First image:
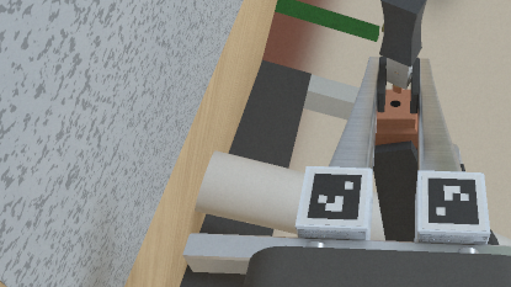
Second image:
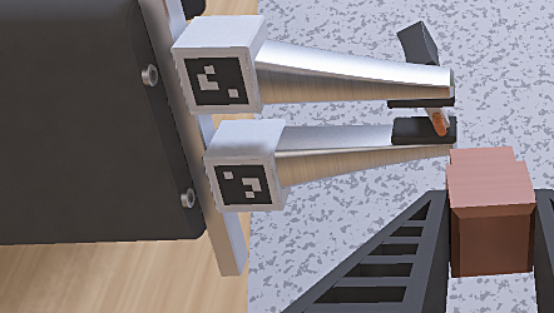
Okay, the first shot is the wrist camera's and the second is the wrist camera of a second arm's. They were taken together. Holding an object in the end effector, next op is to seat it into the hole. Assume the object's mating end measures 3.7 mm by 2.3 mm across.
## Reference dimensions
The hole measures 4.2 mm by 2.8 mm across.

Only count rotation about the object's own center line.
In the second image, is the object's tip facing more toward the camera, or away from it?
toward
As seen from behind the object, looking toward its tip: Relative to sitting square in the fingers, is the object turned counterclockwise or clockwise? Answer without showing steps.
clockwise
